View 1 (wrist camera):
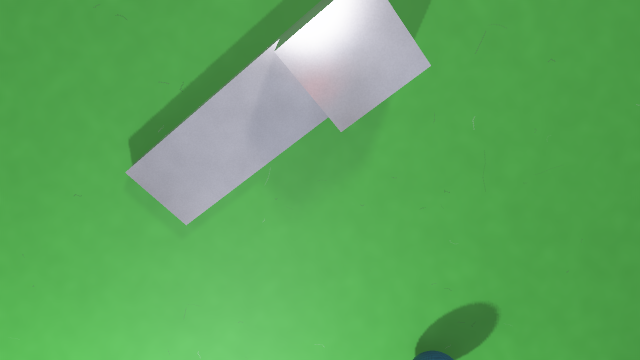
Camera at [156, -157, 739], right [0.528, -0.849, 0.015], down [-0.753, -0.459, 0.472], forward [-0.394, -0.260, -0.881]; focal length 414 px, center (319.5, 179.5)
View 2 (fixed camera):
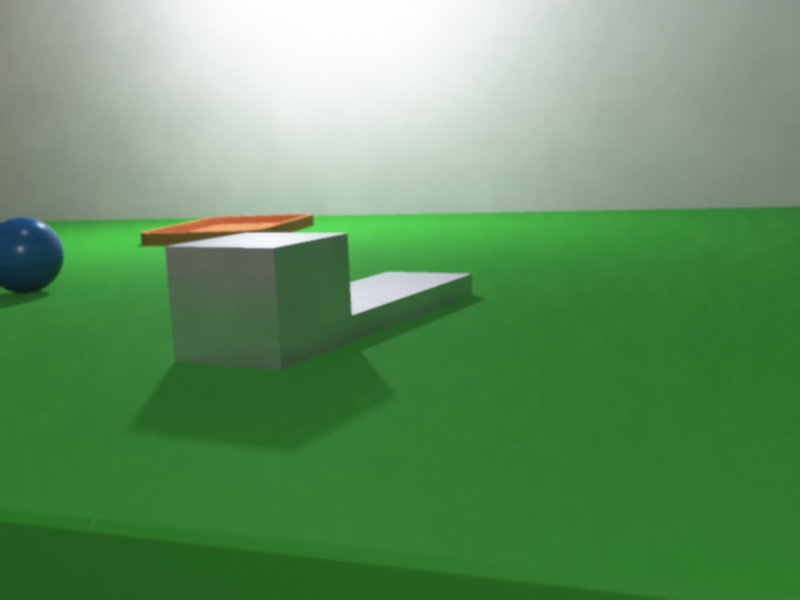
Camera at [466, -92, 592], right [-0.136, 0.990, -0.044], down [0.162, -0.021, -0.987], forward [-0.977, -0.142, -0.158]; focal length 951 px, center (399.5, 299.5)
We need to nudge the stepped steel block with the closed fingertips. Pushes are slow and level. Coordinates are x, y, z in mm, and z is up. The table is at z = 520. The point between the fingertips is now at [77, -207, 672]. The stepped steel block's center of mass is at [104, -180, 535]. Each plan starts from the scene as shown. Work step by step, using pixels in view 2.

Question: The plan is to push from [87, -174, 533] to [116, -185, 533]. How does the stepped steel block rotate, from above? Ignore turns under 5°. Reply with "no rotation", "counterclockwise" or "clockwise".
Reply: Center of mass: [308, 298]
Path: [332, 296] to [291, 308]
The line of the push goes through the center of mass.
That leaves almost no lever to turn it.
Answer: no rotation

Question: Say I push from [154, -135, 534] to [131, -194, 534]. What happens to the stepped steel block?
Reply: Center of mass: [308, 298]
Path: [407, 320] to [254, 312]
Looking along the push, its line passes 30 mm left of the center of mass.
Pushing on the left turns it clockwise.
Answer: It slides, and turns clockwise by about 20° (seen from above).

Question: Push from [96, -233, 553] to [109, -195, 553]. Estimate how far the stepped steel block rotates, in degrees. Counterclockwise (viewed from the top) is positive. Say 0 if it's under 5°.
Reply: Center of mass: [308, 298]
Path: [185, 253] to [266, 255]
Looking along the push, its line passes 10 mm right of the center of mass.
Pushing on the right turns it counterclockwise.
Answer: 8
